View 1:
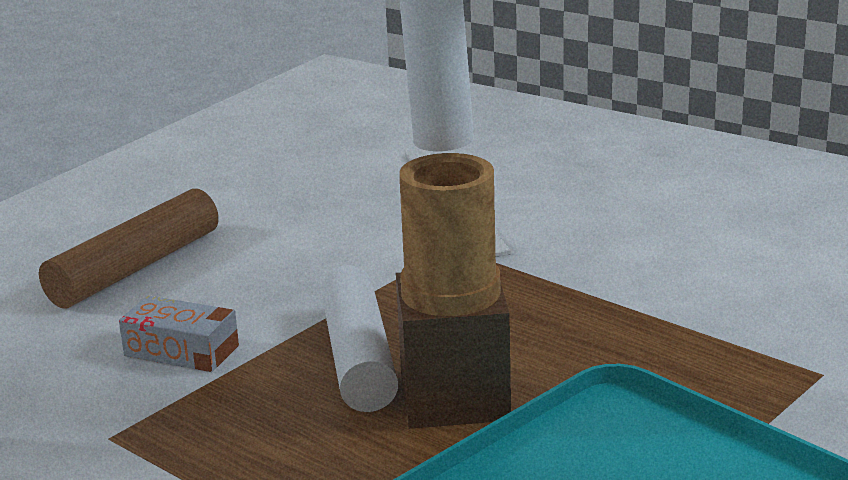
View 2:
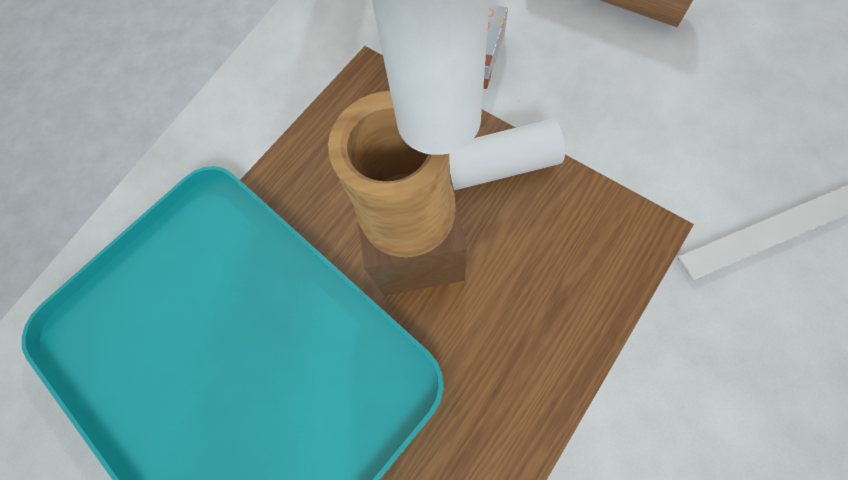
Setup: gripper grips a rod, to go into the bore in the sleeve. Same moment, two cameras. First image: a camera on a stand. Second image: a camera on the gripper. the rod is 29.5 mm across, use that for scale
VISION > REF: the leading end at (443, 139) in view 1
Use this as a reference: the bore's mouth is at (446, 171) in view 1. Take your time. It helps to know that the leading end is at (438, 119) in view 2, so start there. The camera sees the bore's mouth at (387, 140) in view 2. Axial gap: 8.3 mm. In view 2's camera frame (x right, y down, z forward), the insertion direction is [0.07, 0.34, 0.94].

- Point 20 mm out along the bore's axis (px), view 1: (445, 132)
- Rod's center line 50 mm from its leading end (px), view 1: (434, 41)
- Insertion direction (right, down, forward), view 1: [0.04, 0.90, 0.44]
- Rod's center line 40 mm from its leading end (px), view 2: (432, 23)
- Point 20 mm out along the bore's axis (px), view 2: (378, 106)
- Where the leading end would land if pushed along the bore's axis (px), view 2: (439, 132)
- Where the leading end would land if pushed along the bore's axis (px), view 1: (444, 155)
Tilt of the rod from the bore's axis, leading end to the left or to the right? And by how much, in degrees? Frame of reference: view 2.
Left, 1°
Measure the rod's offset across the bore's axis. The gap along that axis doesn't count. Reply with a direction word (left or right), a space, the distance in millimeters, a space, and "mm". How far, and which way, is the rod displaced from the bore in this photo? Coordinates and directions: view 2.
right 19.4 mm
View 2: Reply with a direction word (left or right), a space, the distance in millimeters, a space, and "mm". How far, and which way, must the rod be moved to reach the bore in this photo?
left 19.4 mm
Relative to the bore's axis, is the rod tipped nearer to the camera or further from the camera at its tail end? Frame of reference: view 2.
Further
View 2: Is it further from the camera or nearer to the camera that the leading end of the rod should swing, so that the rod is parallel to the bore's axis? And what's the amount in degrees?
Further, 3°
